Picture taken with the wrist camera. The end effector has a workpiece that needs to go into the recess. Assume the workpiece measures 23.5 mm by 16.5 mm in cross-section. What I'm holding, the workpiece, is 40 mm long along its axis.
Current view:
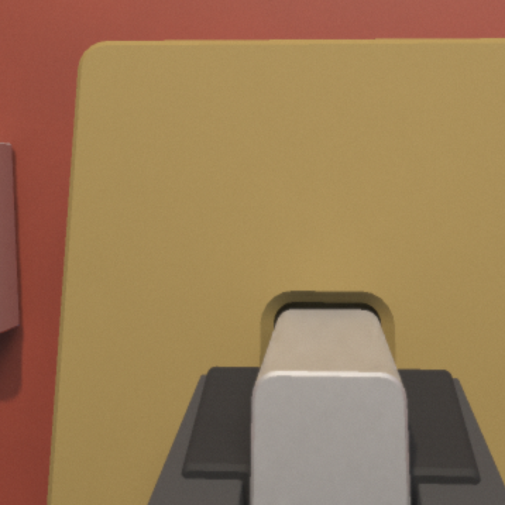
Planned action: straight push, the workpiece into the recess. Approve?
Yes. It's lined up and straight, so push it straight in.
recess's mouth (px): (327, 387)
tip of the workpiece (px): (328, 390)
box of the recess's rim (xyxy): [271, 303, 386, 476]
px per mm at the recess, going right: 6.4

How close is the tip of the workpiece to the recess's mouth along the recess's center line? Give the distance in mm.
Hard to tell when looking along the axis: probably 0 to 9 mm. A look from the side would help.
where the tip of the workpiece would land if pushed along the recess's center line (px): (328, 387)
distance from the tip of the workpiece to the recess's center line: 0 mm
